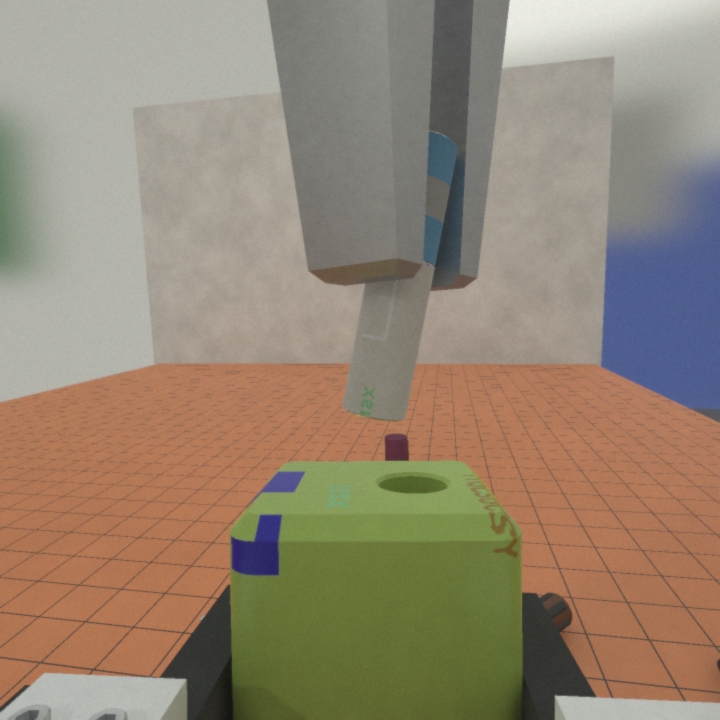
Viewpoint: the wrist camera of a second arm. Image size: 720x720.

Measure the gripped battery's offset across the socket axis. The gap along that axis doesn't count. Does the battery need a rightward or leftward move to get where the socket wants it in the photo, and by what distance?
Rightward, 6.2 mm
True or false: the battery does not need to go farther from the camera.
True
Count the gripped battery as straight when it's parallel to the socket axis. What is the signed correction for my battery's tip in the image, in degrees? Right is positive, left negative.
11°
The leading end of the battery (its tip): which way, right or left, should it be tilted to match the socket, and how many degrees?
Right, 11°
